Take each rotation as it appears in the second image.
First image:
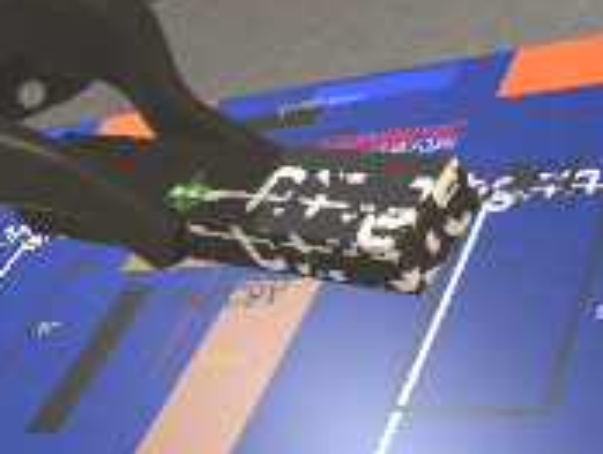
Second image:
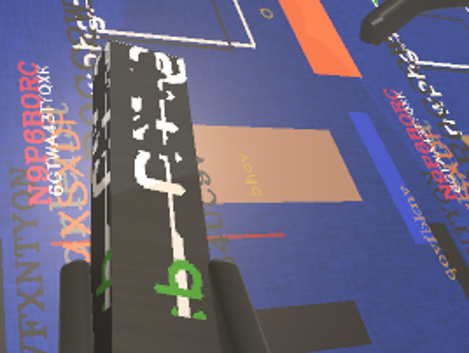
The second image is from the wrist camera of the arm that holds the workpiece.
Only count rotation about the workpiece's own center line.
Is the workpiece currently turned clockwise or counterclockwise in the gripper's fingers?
clockwise
